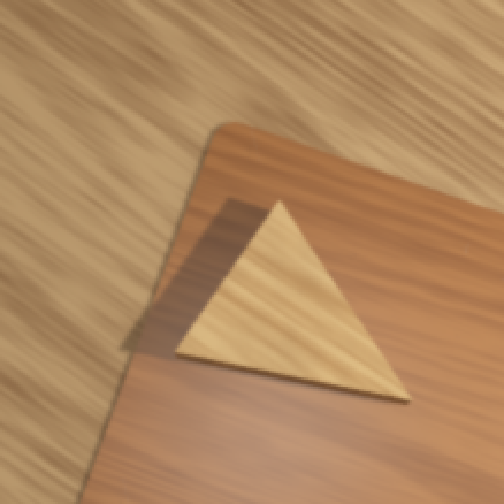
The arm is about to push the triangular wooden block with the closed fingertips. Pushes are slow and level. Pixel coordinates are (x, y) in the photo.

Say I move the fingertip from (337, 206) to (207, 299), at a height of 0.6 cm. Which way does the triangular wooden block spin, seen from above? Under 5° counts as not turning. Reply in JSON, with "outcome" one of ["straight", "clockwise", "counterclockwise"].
{"outcome": "counterclockwise"}
